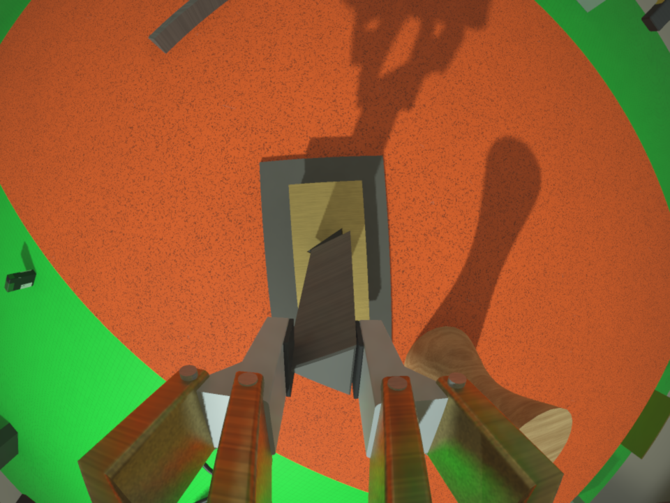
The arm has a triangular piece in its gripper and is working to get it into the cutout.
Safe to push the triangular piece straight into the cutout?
No. Tilt the triangular piece's back end 5.8° right and 20.5° toward the top of the picture, pivoting on its tip. Twist it 5.0° counterclockwise, as seen from its back end. Move the triangular piece 2.6 mm left and 0.5 mm toward the bottom of the picture. Then push it straight in.
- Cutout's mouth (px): [331, 249]
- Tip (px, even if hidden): [336, 249]
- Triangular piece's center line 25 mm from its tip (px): [335, 270]
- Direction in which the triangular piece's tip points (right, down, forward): [0.04, -0.43, 0.90]
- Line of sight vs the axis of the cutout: 6.2°
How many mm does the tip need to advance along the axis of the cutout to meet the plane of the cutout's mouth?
Hard to tell when looking along the axis: roughly 0 to 11 mm. A side view would settle it.
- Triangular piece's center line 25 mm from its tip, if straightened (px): [340, 254]
